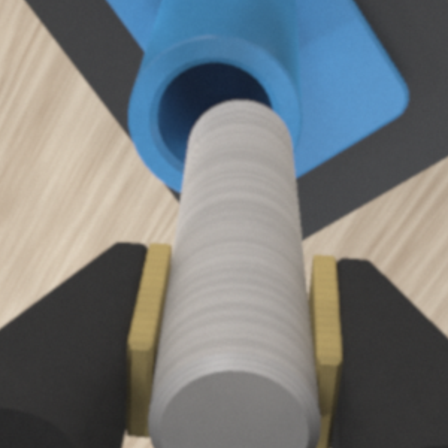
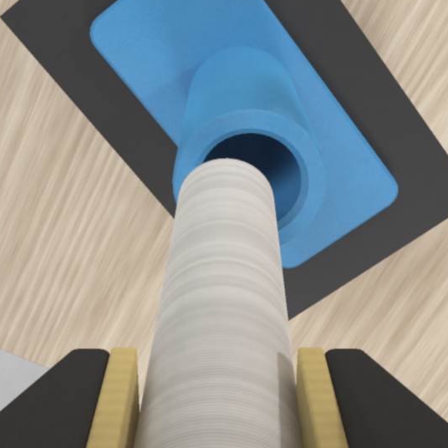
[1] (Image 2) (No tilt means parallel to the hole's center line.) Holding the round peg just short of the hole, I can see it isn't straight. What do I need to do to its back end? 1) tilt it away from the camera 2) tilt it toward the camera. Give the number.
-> 2

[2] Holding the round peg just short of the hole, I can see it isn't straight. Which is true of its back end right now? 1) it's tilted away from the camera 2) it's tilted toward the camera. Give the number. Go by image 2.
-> 1

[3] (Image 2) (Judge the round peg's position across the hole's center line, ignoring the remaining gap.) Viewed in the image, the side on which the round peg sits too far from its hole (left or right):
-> Left

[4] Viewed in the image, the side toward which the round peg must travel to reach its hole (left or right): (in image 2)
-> Right

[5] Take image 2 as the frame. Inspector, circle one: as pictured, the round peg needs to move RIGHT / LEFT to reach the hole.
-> Right

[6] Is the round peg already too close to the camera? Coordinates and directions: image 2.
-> Yes

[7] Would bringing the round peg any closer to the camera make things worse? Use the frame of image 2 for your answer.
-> Yes

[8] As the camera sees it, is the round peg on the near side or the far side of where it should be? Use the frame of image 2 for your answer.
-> the near side
